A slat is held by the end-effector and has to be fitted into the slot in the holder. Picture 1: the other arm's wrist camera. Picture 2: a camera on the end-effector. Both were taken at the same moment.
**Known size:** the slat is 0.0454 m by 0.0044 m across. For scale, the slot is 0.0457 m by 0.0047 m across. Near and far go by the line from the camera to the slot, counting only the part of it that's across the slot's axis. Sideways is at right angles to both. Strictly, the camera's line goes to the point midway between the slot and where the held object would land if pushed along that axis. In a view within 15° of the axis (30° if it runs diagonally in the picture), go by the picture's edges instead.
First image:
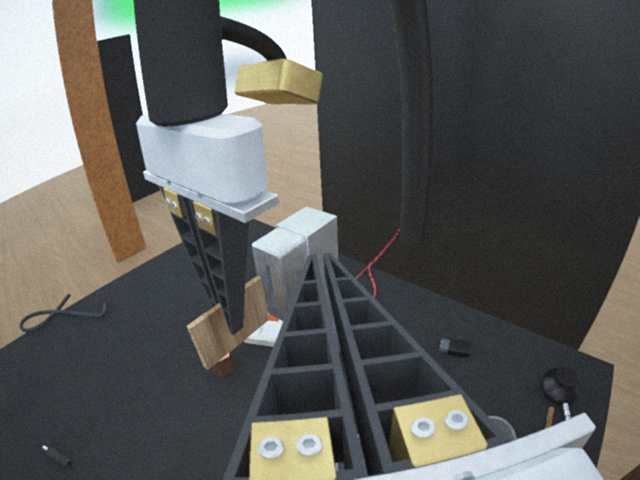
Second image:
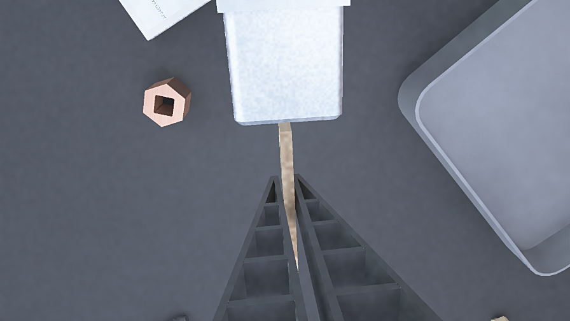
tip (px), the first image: [263, 298]
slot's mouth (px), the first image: [271, 287]
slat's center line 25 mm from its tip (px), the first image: [241, 315]
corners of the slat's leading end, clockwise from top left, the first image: [257, 275], [261, 277], [269, 319], [266, 317]
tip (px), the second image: [283, 113]
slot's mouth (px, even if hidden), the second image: [285, 95]
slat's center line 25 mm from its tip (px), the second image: [286, 168]
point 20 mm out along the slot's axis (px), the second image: [287, 143]
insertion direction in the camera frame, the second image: [-0.05, -0.92, -0.39]
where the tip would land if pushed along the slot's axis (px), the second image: [282, 91]
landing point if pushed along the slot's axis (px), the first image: [271, 292]
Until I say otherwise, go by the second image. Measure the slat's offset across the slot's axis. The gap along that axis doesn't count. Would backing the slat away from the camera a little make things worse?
Yes
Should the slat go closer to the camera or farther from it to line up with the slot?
Closer
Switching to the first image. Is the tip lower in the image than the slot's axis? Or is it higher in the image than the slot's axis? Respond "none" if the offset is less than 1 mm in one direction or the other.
lower
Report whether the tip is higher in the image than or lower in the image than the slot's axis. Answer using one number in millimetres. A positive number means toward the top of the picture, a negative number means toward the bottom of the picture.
-3.8
